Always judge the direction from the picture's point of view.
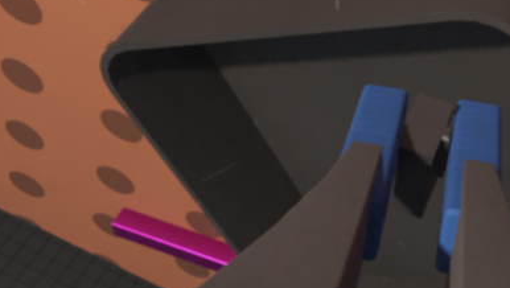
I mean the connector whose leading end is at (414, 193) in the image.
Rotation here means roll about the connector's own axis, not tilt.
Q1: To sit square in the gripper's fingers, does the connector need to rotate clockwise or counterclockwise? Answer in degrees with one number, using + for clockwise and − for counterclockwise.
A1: -11.7
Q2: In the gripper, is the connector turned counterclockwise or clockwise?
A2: Clockwise
